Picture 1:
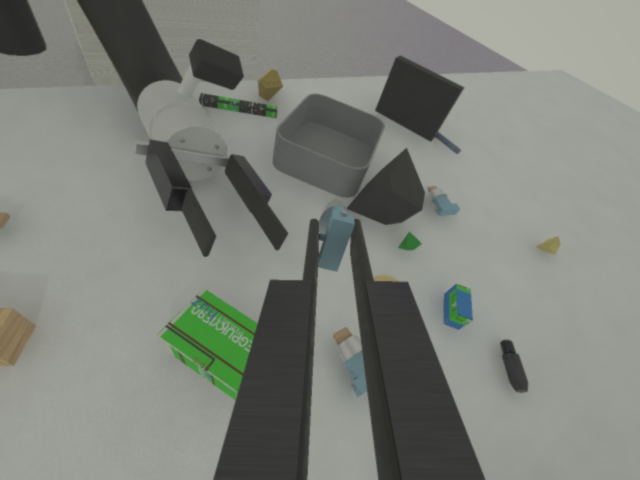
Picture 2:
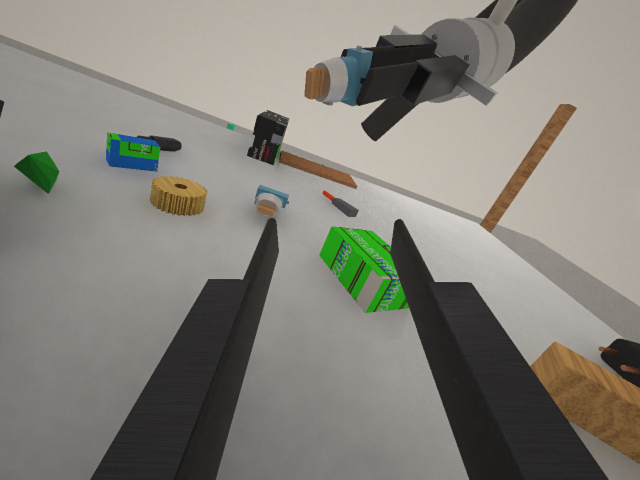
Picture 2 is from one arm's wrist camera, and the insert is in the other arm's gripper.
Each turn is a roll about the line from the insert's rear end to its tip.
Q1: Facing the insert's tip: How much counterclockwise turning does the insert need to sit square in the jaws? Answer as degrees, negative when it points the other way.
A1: -15

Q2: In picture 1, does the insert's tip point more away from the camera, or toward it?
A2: away

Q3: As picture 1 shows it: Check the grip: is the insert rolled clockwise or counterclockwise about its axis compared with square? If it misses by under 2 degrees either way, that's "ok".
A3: clockwise

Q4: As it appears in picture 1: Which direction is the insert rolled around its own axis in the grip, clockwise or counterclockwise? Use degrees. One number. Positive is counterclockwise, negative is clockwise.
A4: -15

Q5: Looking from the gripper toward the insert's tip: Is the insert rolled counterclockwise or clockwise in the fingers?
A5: clockwise
